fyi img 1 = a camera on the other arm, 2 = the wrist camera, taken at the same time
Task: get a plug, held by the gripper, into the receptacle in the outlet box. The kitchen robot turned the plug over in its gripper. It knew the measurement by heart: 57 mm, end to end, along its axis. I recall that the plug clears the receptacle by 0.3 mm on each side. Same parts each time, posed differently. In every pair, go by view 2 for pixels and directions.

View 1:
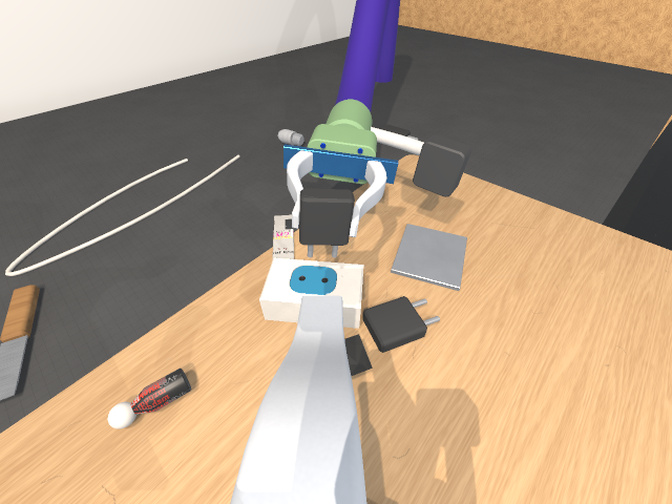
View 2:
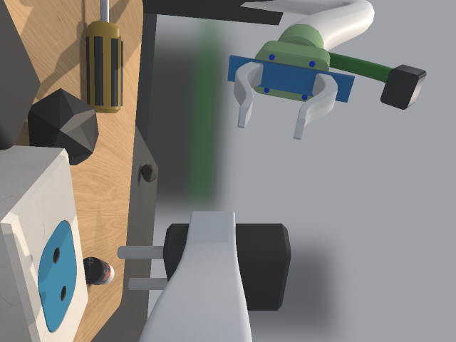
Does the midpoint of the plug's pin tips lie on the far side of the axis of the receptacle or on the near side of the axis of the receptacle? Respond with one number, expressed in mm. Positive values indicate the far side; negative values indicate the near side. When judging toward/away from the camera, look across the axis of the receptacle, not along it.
-8.0
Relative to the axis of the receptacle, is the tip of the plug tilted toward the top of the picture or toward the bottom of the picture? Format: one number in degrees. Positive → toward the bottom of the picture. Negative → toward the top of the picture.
1
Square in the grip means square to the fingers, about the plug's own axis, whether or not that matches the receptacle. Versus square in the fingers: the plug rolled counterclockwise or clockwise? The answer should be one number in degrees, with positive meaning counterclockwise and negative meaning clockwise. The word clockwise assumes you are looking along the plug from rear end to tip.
12
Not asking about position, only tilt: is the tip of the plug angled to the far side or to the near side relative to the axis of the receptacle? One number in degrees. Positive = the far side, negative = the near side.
6
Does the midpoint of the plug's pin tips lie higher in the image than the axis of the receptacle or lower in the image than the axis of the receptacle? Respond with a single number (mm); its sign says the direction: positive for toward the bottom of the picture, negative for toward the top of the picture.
-2.8

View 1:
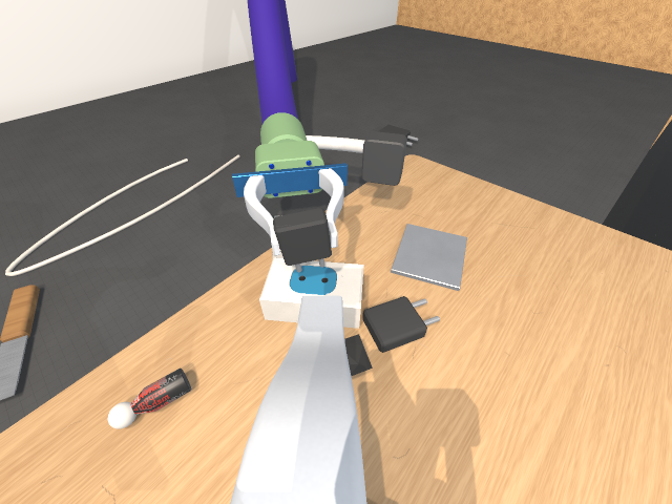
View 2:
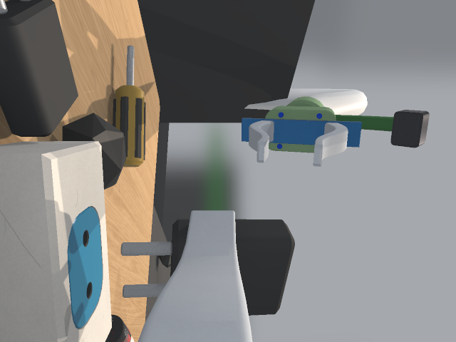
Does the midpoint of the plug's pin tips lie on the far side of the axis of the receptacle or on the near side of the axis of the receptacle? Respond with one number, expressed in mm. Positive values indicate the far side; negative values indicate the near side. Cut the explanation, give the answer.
-0.8
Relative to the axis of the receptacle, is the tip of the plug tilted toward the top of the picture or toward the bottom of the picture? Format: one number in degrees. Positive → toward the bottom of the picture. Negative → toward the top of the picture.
0
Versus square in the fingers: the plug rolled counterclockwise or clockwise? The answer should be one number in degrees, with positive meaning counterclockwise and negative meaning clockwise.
0
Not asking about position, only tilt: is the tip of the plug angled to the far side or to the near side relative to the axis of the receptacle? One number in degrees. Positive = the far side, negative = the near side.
-8
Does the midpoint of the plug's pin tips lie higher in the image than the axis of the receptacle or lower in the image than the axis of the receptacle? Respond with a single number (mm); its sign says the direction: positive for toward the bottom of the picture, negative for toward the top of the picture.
2.3

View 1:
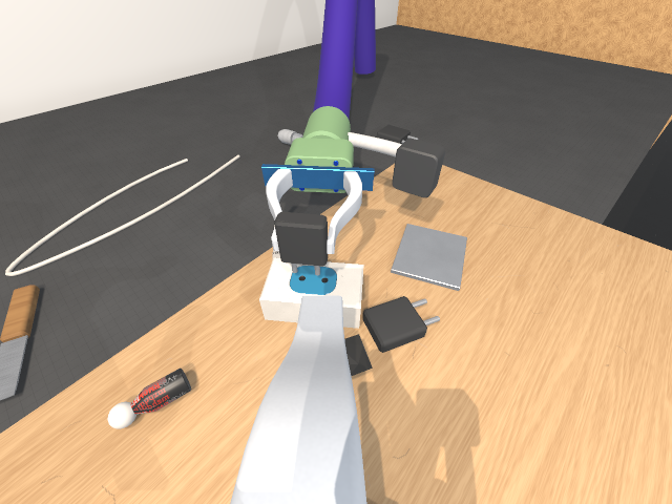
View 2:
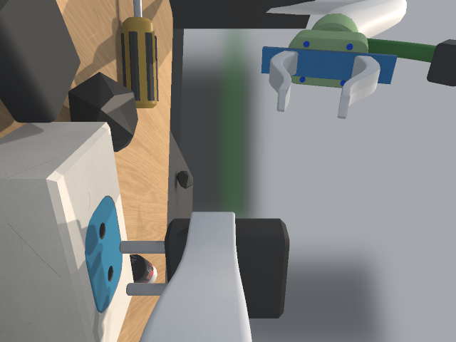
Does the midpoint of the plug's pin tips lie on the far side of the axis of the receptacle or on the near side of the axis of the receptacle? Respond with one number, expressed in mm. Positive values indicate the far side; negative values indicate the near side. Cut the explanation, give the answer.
2.8
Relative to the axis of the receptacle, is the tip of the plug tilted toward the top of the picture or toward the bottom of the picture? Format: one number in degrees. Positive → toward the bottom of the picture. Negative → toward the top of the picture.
0
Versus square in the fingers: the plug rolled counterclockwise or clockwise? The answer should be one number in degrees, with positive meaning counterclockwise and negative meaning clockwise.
-3
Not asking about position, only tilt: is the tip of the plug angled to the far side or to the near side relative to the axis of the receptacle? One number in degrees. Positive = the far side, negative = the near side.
0
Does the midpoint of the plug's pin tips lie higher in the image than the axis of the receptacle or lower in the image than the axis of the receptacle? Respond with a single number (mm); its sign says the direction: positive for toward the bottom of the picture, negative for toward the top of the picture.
5.4

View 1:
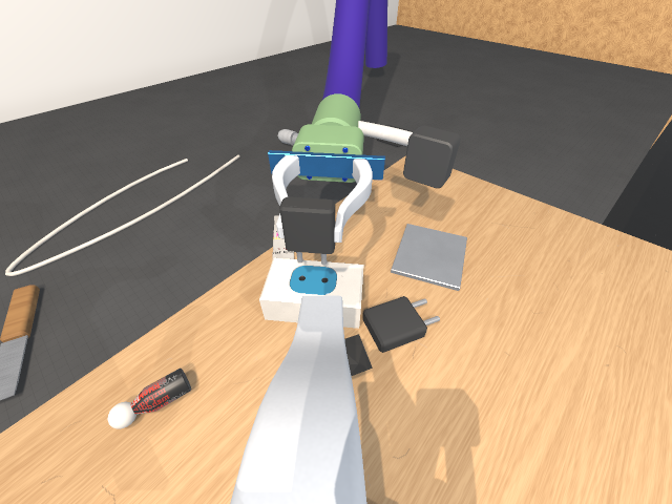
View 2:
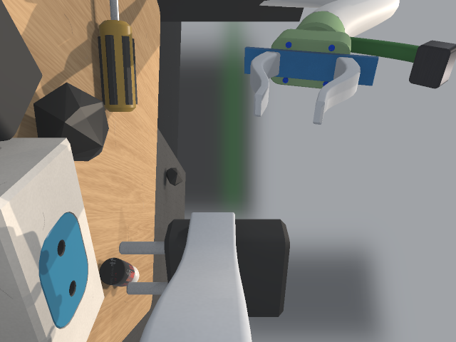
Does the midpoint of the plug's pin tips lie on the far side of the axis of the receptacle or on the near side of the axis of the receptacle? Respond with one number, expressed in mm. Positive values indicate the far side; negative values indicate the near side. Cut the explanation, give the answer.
0.0
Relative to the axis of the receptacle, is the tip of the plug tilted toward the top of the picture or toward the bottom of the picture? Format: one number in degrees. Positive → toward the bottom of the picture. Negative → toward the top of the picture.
0
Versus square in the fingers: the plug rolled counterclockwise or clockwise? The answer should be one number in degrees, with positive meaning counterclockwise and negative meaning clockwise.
0
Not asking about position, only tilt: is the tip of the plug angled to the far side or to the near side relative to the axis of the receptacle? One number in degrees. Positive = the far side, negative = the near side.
0
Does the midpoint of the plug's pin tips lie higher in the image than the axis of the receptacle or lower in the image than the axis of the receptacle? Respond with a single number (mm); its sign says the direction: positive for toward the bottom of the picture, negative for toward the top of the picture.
0.0

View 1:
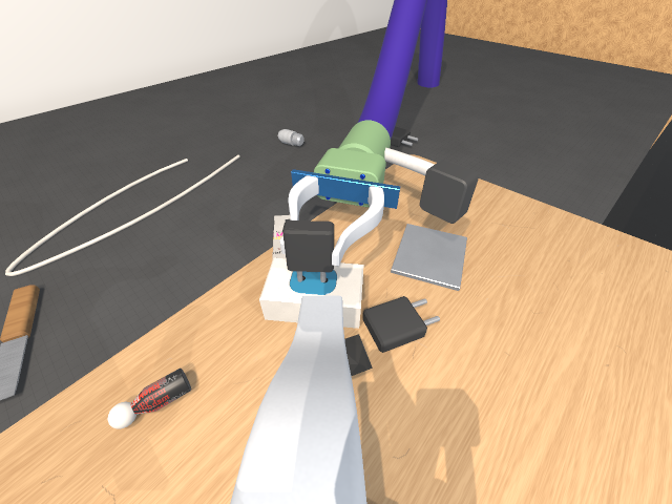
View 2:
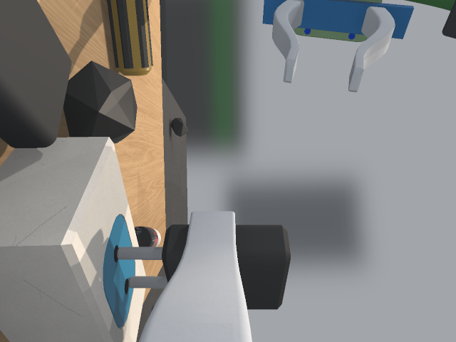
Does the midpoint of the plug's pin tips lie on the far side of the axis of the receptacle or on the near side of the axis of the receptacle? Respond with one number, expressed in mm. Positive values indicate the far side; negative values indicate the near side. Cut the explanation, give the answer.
2.1
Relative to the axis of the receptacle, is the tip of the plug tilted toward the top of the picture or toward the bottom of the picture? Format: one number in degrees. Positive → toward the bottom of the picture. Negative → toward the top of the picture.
-2
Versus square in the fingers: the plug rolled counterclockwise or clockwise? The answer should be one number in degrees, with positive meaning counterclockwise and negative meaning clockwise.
15
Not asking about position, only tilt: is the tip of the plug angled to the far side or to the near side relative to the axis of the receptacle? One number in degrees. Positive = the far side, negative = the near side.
2
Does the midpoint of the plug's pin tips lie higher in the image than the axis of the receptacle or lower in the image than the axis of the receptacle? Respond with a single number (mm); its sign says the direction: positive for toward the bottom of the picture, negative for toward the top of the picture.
-0.8
